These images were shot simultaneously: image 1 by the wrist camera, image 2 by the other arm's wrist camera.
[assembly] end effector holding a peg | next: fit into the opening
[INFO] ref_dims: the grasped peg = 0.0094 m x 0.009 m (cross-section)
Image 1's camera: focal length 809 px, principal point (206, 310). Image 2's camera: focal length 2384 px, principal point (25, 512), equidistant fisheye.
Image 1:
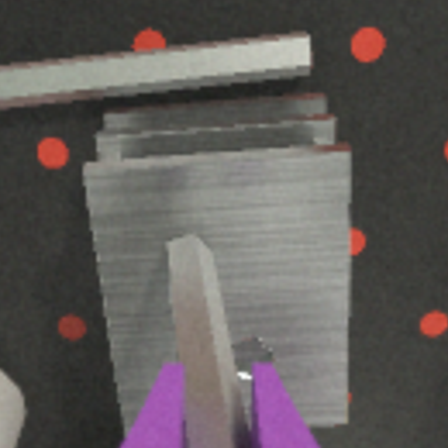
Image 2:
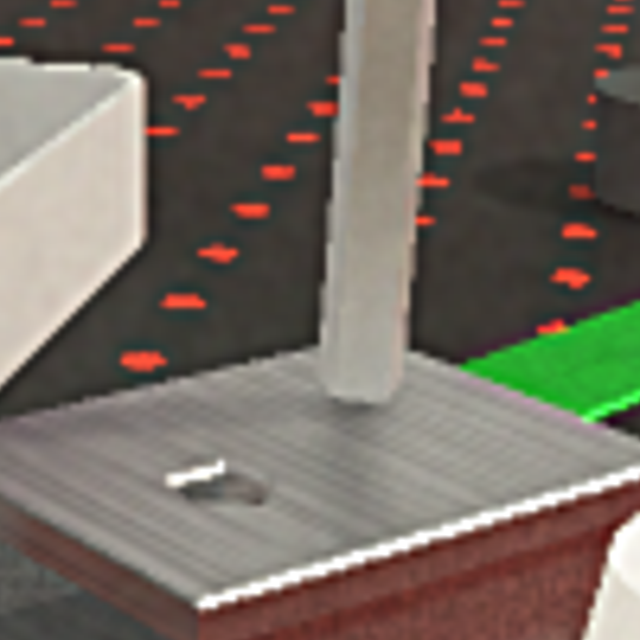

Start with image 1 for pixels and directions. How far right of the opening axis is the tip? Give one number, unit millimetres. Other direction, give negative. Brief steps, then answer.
Tip at (187, 253), opening at (248, 358)
Gap along the axis ≈ 1.9 mm
Pushed straight in, it lands at (187, 249)
Its miss has a component of 58.1 px left
Scale that way ≈ 4.73 px/mm
Offset = 58.1 / 4.73 = 12.3 mm
Answer: -12.3
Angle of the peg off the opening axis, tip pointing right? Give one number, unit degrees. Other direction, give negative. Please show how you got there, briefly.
Tip at (187, 253)
50 mm back along its center line: (209, 401)
If it were straight, that would be at (180, 402)
The difference has a component of 28.7 px right
At about 6.77 px/mm, that's 28.7 / 6.77 = 4.2 mm
Its tail end leans asin(4.2 / 50) = 5° that way, so its tip points left
Answer: -5
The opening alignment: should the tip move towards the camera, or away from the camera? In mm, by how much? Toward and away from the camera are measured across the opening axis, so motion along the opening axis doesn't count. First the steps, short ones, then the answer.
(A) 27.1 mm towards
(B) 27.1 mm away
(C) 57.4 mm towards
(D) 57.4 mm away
Image 1: tip at (187, 253), opening at (248, 358)
Image 2: tip at (358, 387), opening at (225, 485)
Let g be the gap along the axis, d the offset away from image 1's camera, and s the offset to the right in image 1
s ≈ -12.3 mm
In image 1 it looks -22.0 mm out along the axis: 0.55 g + 0.83 d + 0.05 s = -22.0
In image 2 it looks 11.2 mm out along the axis: 0.93 g - 0.21 d - 0.3 s = 11.2
Solving: g = 2.0 mm, d = -27.1 mm
Answer: B
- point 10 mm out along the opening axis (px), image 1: (251, 385)
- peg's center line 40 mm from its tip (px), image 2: (388, 39)
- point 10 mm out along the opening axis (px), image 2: (226, 392)
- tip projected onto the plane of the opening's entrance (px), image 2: (358, 404)
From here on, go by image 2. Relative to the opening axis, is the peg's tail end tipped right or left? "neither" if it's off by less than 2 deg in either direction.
right
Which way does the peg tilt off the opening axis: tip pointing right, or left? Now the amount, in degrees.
left, 3 deg
